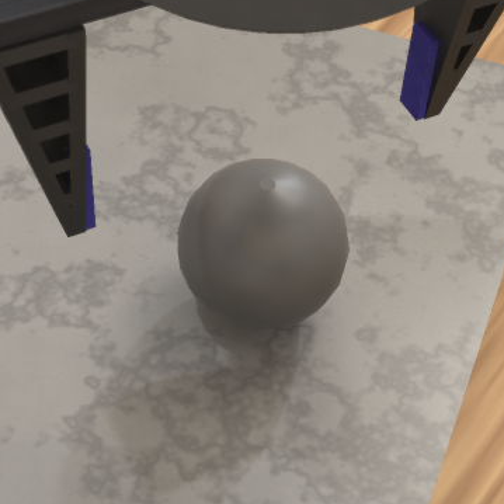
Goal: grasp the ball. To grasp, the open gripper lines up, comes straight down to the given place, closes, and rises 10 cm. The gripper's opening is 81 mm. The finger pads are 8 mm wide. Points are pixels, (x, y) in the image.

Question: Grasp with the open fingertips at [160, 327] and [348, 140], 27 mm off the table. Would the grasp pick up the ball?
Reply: Yes.
